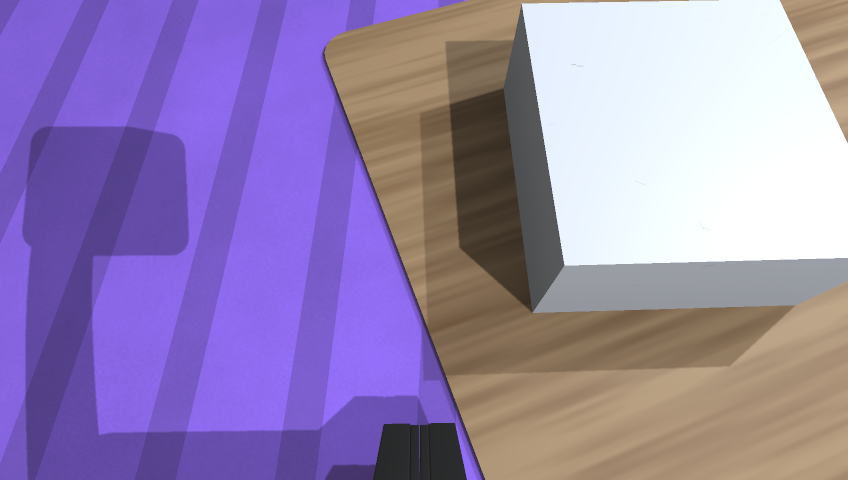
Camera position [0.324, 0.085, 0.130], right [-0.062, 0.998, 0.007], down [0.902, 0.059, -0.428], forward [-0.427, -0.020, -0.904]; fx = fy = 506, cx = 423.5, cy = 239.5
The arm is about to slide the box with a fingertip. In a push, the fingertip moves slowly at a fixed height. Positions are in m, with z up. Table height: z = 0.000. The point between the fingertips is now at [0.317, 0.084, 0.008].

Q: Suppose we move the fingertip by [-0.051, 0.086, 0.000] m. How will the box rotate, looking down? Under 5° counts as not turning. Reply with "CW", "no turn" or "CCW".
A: CCW

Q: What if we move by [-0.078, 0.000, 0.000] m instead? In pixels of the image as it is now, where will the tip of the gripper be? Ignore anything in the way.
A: [437, 156]

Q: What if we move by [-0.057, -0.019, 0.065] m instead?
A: [321, 19]
